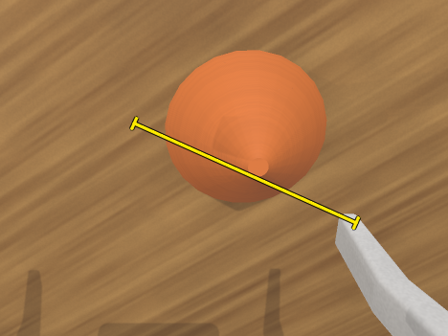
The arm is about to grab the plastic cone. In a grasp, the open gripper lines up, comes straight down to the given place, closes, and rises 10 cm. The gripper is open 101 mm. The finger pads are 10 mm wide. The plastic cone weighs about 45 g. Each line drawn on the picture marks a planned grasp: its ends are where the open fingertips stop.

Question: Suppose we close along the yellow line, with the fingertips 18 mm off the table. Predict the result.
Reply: It slips out of the fingers as they lift.
